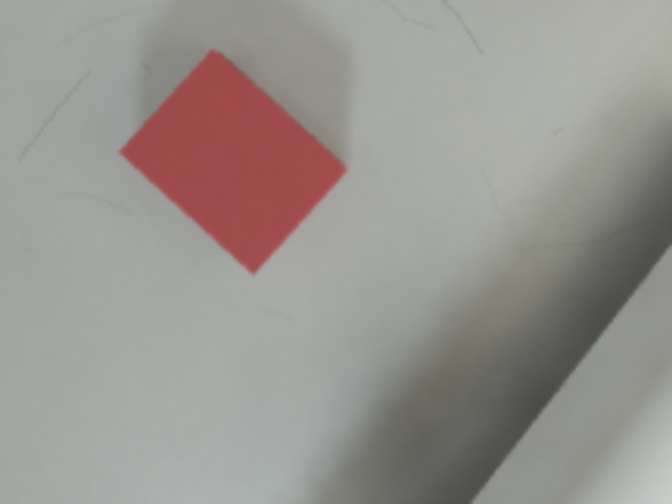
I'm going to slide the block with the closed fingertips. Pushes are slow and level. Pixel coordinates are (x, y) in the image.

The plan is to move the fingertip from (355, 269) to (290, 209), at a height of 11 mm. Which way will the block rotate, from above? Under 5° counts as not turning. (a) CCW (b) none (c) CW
b
